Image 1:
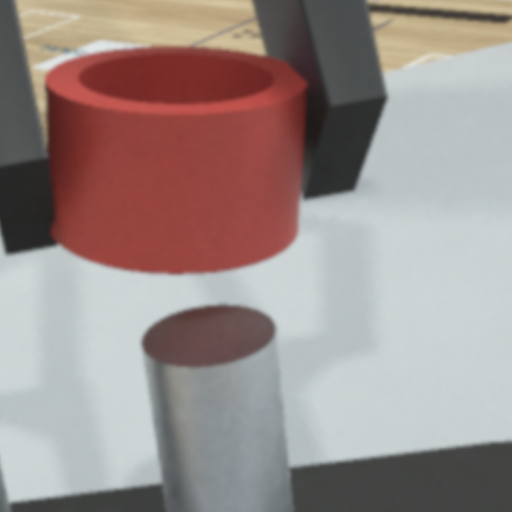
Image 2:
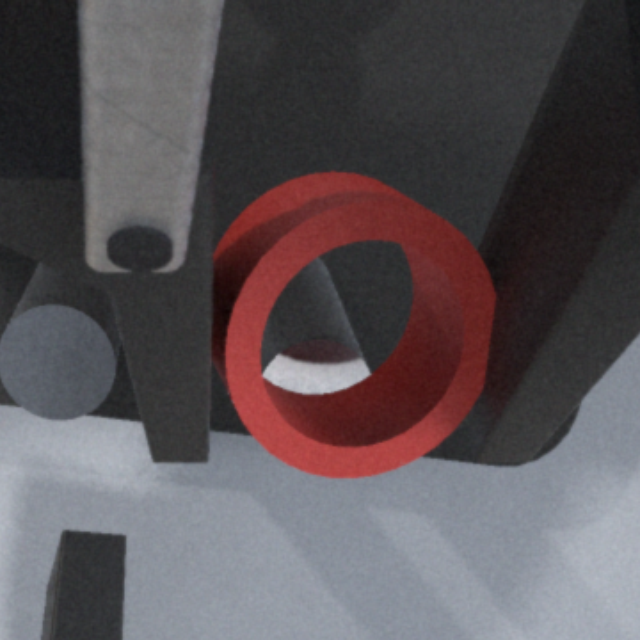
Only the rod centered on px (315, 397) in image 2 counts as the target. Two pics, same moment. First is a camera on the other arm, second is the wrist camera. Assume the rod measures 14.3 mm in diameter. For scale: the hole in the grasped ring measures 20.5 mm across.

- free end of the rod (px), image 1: [208, 334]
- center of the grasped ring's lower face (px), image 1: [174, 228]
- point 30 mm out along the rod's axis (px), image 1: [173, 49]
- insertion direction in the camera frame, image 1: [0.13, 0.85, 0.51]
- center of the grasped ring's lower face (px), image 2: [323, 304]
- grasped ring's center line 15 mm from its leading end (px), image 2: [358, 344]
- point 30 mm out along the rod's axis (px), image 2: [342, 500]
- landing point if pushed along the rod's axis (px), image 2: [317, 287]
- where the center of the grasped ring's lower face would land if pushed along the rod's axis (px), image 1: [181, 285]

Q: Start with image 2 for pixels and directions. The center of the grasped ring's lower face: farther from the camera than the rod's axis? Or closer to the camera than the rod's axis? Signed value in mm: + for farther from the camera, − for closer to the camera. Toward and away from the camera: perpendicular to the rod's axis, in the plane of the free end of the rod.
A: -13

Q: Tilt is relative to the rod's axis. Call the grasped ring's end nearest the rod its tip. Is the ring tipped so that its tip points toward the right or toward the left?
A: Its tip points toward the left.

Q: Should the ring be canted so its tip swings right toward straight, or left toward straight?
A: Right

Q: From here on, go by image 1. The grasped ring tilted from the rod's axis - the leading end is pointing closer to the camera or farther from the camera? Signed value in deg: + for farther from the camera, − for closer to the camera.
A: -1

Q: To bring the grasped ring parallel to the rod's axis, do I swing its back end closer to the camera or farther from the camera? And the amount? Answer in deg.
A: closer, 1 degree
